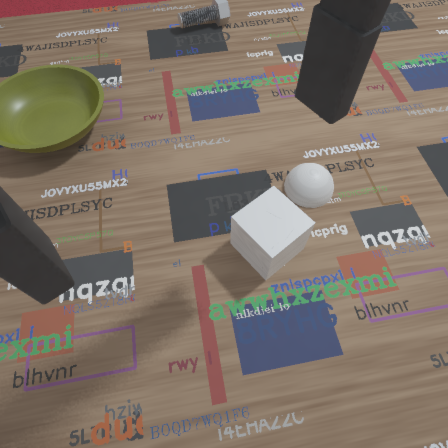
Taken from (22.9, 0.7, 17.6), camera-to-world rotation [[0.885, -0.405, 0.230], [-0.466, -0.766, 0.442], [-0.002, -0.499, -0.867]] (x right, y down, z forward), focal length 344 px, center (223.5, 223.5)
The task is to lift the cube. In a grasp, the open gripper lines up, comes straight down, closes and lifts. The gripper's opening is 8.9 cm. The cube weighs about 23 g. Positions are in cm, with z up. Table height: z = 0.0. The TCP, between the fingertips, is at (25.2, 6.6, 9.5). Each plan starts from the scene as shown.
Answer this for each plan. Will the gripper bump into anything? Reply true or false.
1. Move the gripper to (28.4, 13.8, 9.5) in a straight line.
false
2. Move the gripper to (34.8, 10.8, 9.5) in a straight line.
false
